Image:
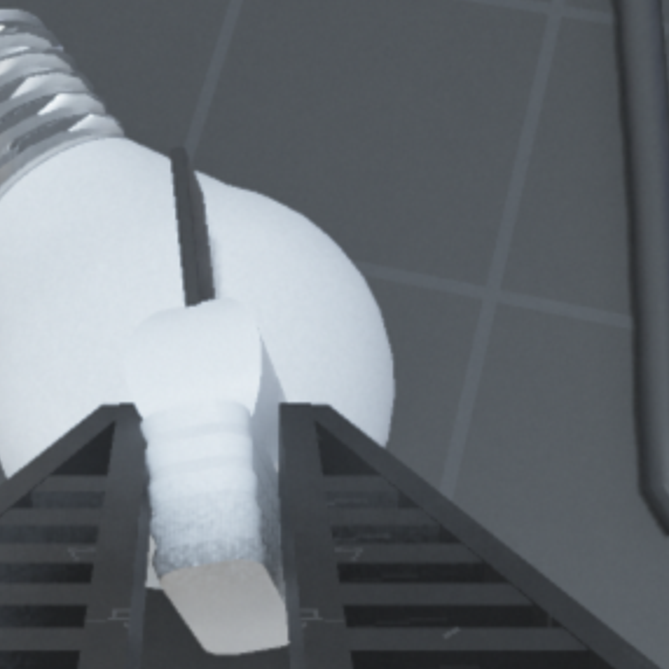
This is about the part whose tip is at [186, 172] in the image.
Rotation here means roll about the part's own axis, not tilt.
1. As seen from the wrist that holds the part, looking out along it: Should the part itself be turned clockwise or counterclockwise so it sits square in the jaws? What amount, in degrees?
Clockwise, 12 degrees
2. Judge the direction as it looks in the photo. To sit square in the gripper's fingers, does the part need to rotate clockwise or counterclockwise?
Clockwise
